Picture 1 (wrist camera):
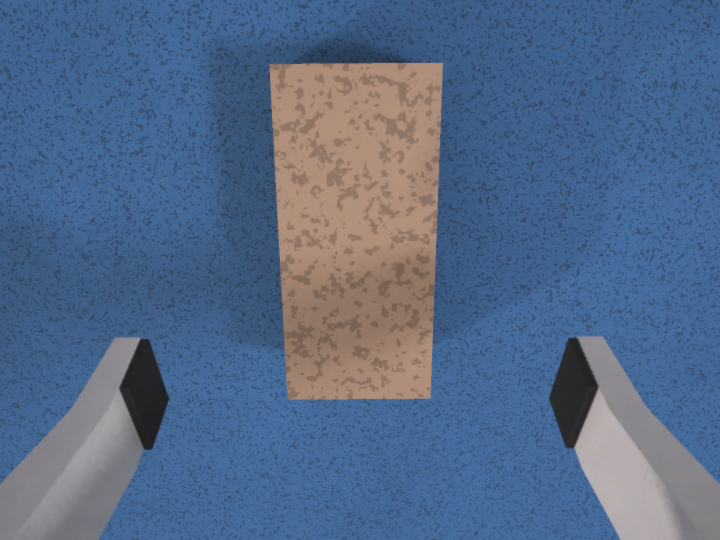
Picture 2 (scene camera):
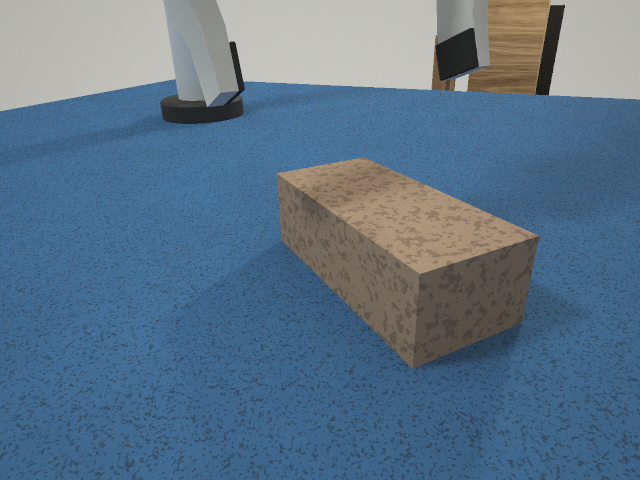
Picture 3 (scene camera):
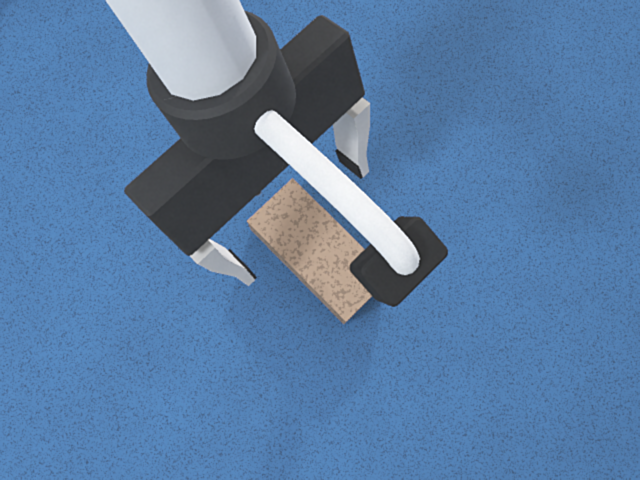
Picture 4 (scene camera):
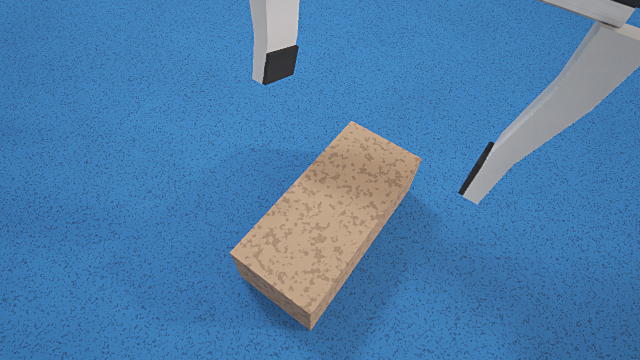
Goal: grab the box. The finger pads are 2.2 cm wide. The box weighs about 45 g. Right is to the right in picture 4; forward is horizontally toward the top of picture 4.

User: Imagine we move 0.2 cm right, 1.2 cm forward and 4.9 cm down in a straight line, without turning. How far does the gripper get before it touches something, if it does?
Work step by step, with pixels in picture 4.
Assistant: Path of the gripper's tip: (363, 125) to (354, 167)
Height above the table: 7.6 cm to 2.7 cm
Nothing is in the way.
Answer: All the way
